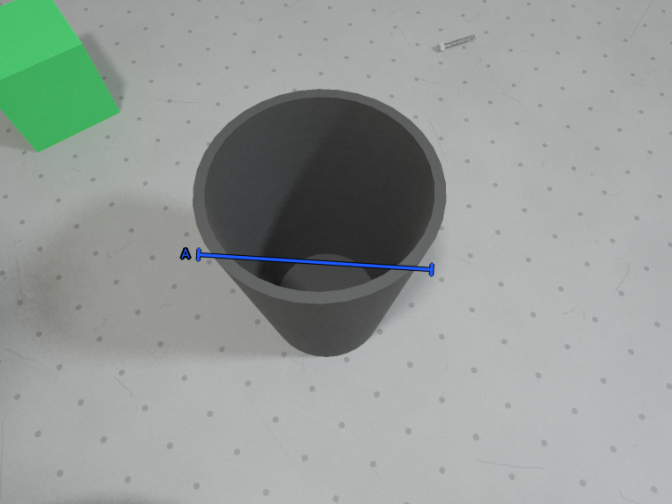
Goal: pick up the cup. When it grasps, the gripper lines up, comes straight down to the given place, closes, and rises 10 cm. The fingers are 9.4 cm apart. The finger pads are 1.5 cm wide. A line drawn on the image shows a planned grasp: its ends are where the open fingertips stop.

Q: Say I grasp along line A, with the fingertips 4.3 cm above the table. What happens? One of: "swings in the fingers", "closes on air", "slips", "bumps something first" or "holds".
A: holds
